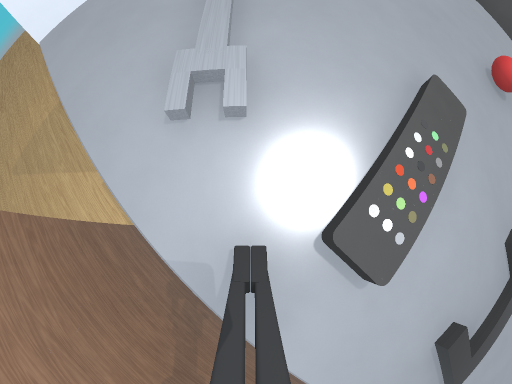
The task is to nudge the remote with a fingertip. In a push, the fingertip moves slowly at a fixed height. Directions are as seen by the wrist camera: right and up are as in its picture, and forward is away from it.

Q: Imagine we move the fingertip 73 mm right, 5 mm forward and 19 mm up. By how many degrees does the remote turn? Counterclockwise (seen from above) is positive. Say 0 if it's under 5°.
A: 7
